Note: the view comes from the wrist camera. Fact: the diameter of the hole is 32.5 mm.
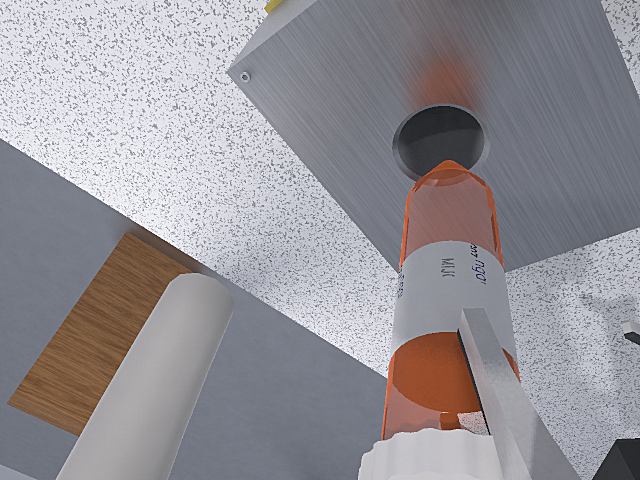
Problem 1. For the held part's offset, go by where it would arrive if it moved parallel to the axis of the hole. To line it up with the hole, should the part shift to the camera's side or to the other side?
the camera's side
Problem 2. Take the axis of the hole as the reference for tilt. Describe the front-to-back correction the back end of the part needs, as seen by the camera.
Leaning away from the camera
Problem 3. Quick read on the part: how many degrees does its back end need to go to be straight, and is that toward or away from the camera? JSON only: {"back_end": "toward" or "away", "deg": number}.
{"back_end": "away", "deg": 4.3}
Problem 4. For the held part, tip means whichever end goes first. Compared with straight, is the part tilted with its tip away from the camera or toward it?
It's tilted with its tip away from the camera.
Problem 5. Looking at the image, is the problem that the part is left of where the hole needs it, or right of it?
It's right of it.
